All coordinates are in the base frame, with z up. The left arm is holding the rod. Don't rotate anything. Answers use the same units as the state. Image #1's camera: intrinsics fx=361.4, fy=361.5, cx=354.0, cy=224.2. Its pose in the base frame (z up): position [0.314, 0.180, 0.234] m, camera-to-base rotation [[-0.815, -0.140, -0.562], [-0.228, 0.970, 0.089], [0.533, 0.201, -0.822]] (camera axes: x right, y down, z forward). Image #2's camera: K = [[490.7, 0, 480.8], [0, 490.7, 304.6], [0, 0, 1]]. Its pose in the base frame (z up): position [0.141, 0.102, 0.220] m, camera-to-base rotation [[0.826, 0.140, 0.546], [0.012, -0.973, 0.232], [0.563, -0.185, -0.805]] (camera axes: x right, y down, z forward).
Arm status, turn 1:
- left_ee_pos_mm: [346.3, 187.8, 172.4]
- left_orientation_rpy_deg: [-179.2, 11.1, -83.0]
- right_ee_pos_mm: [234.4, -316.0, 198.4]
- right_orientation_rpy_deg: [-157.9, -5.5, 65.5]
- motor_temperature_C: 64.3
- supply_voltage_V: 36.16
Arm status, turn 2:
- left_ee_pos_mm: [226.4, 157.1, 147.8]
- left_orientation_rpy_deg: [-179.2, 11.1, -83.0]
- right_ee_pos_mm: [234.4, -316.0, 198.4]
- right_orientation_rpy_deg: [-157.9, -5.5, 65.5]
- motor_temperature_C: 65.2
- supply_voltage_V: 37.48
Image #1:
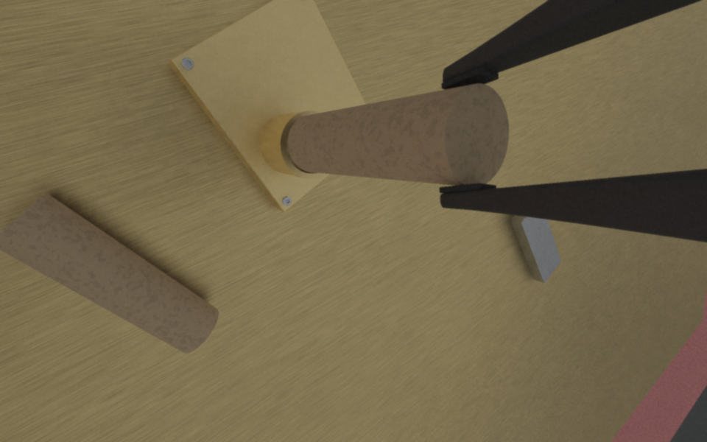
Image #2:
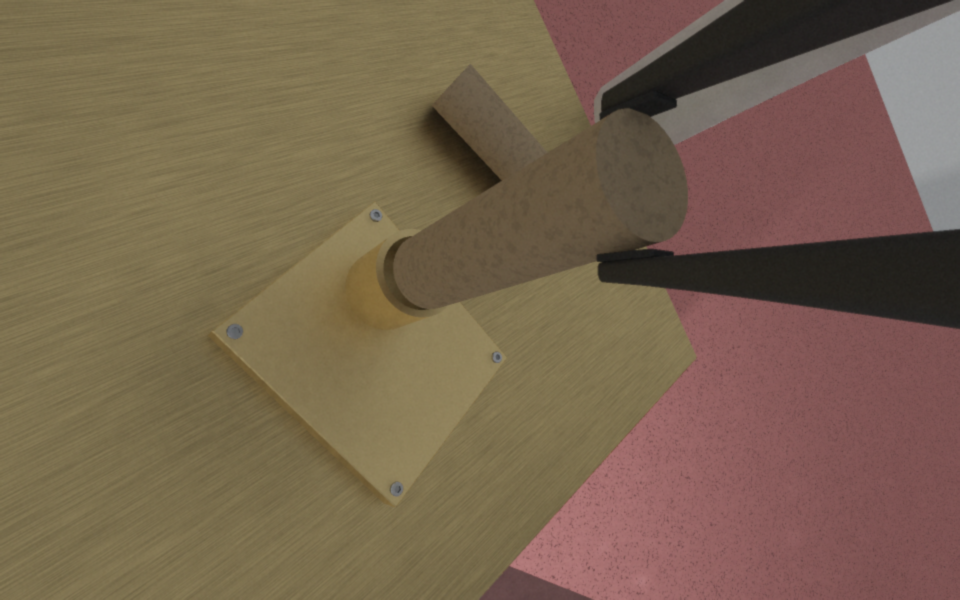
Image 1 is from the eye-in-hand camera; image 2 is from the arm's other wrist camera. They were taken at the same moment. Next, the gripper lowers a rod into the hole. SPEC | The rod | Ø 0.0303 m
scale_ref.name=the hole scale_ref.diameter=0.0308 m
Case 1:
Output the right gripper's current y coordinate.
-316.0 mm
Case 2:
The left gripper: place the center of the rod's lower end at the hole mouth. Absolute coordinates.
[224.7, 157.6, 142.5]
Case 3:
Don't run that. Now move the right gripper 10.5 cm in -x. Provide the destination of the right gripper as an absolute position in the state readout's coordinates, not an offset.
[129.4, -316.0, 198.4]
